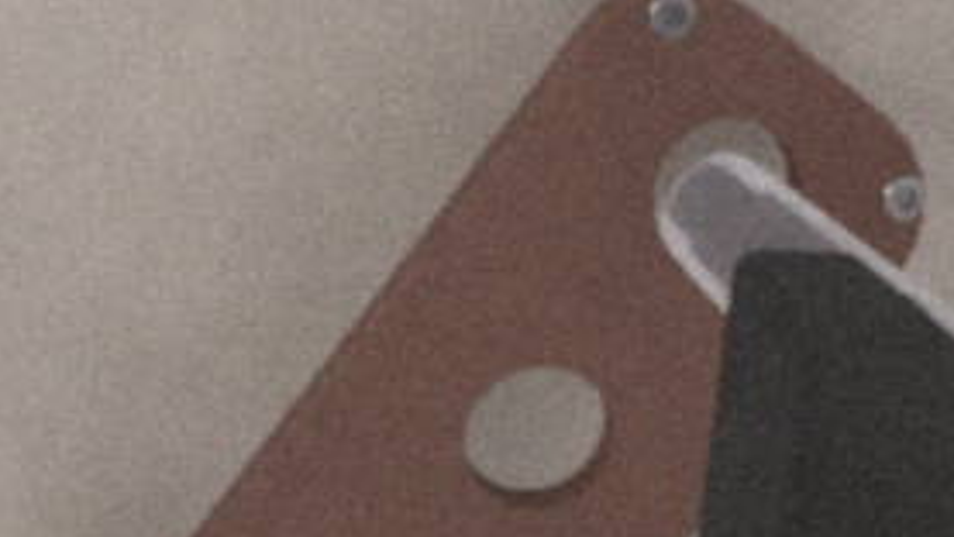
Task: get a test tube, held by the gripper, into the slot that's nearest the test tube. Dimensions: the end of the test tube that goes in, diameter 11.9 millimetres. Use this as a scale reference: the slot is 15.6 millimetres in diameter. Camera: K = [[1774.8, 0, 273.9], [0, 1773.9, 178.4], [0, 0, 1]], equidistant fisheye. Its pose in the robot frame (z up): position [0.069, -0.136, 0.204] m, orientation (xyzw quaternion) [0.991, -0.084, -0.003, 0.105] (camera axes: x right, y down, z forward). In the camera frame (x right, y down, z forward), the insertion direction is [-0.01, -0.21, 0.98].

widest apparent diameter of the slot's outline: 155 px
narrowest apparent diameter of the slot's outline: 145 px
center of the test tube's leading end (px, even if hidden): (717, 212)
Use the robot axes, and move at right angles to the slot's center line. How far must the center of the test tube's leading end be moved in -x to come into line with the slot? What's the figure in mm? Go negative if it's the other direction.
-3.3
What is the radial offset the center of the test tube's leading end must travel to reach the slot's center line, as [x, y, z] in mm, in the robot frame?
[3.3, -0.9, 0.0]
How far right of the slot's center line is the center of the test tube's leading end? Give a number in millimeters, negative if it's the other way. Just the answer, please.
-3.4
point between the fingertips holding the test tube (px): (948, 425)
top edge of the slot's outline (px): (733, 118)
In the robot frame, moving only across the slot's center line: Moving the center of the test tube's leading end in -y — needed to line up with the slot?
yes
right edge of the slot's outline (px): (802, 195)
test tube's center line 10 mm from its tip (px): (745, 238)
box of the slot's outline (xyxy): [653, 118, 802, 271]
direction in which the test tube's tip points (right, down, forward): [-0.01, -0.21, 0.98]
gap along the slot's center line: 8.5 mm
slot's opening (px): (729, 195)
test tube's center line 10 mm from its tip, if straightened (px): (745, 238)
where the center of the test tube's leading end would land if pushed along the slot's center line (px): (696, 193)
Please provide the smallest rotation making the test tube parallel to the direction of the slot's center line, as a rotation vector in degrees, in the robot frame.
[0, 0, 0]
